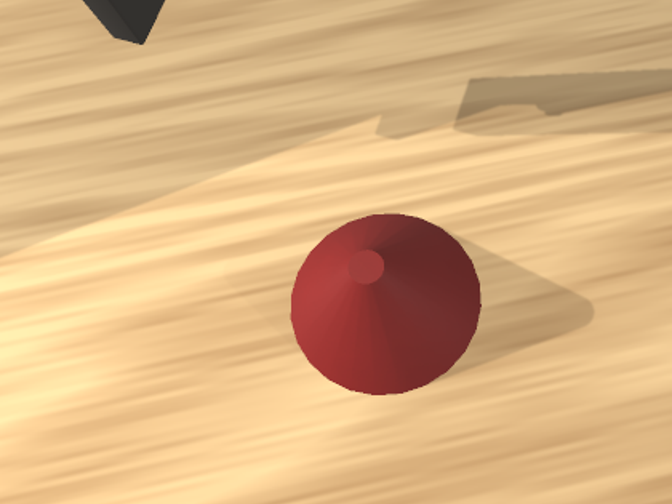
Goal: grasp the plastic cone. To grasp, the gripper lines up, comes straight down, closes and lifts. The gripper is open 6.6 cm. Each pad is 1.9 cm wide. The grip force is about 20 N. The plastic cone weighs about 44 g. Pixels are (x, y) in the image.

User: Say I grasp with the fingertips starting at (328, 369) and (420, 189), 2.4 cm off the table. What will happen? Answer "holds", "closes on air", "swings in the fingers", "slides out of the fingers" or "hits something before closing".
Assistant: slides out of the fingers
